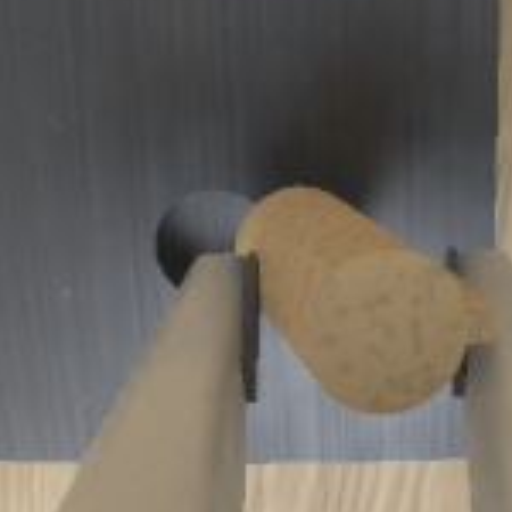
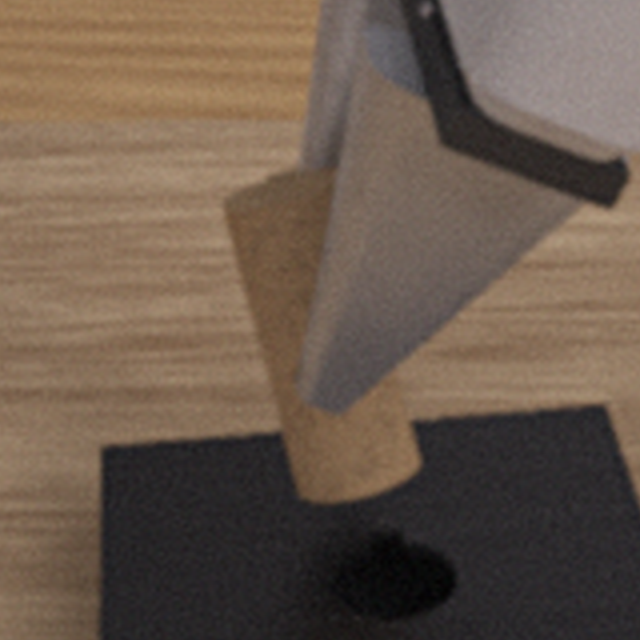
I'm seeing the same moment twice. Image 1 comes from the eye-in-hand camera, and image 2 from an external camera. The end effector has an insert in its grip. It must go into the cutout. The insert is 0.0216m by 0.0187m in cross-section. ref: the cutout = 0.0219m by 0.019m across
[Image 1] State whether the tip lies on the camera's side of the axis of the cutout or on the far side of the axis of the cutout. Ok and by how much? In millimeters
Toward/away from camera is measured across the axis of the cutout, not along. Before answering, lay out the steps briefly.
Image 1: tip at (299, 250), cutout at (215, 247)
Image 2: tip at (359, 475), cutout at (393, 579)
Let g be the gap along the axis, d the offset away from image 1's camera, and s the offset to the right in image 1
s ≈ 12.3 mm
In image 1 it looks -2.6 mm out along the axis: 0.4 g + 0.91 d - 0.08 s = -2.6
In image 2 it looks 15.6 mm out along the axis: 0.81 g - 0.08 d + 0.59 s = 15.6
Solving: g = 9.7 mm, d = -6.0 mm
Final answer: 6.0 mm to the camera's side

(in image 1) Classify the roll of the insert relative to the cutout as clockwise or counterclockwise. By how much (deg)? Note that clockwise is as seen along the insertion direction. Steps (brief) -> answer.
Across its tip, its midline runs from (225, 257) to (371, 243)
Matched to the cutout, that would run from (225, 257) to (371, 243)
So it's rolled about 0°
Final answer: 0°

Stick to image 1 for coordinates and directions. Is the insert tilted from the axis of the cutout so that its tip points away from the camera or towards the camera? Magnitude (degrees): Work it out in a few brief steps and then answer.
Tip at (299, 250)
30 mm back along its center line: (352, 300)
If it were straight, that would be at (290, 347)
The difference has a component of 51.1 px towards the camera
At about 7.43 px/mm, that's 51.1 / 7.43 = 6.9 mm
Its rear end leans asin(6.9 / 30) = 13° that way, so its tip points away from the camera
Final answer: 13° away

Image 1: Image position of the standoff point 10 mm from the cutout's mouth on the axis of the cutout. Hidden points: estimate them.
(208, 274)

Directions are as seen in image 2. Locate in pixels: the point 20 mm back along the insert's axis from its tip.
(326, 351)

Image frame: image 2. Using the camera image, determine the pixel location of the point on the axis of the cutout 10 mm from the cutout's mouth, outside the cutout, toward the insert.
(391, 523)

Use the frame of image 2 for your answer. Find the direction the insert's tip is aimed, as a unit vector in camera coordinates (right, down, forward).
[0.25, 0.94, 0.22]

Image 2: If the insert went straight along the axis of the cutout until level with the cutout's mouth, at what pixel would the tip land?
(362, 529)

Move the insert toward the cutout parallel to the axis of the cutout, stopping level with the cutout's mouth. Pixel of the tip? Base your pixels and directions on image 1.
(301, 225)
